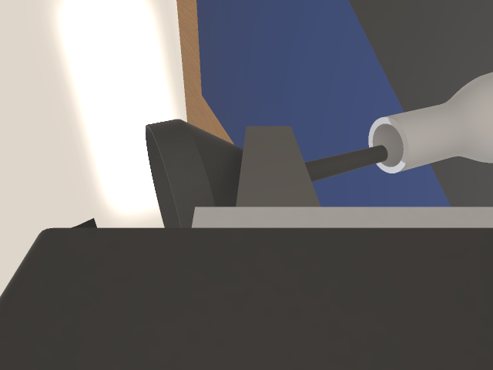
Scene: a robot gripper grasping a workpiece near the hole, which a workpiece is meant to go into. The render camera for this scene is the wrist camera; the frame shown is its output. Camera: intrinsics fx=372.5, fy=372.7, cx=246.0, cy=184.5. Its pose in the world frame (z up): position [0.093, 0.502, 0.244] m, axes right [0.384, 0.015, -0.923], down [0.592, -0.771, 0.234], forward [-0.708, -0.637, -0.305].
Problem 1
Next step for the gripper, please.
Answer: It's lined up and straight, so guide it straight in.

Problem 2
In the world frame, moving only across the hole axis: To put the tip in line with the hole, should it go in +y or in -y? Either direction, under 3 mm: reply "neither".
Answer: neither

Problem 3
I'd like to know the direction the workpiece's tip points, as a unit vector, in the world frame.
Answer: [0.00, 0.00, -1.00]

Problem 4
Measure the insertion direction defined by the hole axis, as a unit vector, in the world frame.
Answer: [0.00, 0.00, -1.00]

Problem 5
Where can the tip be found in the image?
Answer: (382, 153)

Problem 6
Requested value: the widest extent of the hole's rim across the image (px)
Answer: 44 px

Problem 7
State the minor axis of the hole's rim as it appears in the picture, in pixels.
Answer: 30 px

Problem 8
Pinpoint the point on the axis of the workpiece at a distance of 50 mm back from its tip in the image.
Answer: (269, 182)

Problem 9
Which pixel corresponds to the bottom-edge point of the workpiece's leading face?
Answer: (384, 161)

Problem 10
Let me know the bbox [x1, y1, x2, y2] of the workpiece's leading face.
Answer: [376, 145, 387, 161]

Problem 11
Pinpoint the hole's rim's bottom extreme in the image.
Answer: (392, 166)

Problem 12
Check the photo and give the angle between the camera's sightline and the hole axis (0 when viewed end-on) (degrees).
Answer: 50.8°

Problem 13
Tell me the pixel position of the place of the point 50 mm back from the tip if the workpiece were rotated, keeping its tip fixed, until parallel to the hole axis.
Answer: (269, 182)

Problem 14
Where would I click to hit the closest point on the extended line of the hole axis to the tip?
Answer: (377, 148)

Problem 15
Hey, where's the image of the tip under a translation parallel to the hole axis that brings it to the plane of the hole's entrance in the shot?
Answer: (392, 150)
